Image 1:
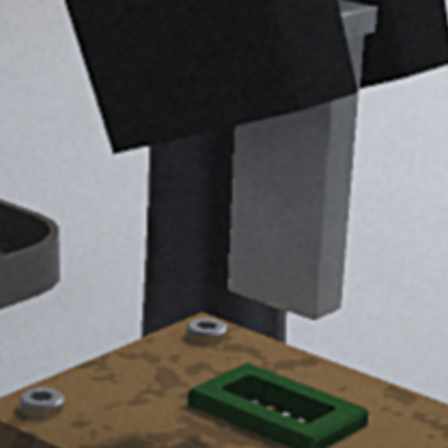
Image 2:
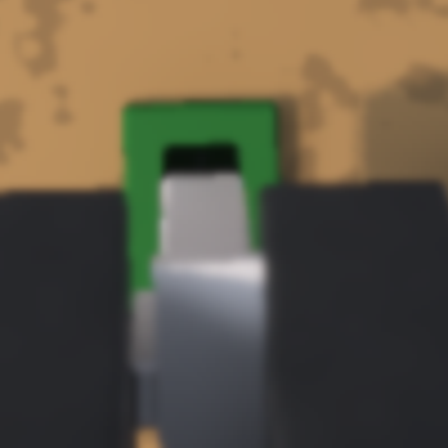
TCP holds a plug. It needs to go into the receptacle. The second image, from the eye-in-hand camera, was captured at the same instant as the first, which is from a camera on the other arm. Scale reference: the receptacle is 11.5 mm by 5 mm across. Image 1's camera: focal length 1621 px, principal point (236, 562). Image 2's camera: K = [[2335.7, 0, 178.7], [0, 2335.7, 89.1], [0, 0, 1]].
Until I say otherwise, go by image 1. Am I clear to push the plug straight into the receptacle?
Yes. It's lined up and straight, so push it straight in.
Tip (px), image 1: (284, 300)
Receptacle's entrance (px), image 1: (278, 398)
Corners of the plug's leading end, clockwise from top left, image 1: (226, 291), (255, 279), (343, 309), (314, 322)
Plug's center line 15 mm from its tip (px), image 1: (293, 148)
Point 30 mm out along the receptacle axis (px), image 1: (296, 100)
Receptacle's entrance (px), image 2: (203, 233)
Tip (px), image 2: (205, 268)
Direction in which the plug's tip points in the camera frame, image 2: [0.00, -0.13, 0.99]
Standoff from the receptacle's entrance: 10.5 mm
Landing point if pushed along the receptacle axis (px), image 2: (203, 233)
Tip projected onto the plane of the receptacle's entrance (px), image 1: (278, 398)
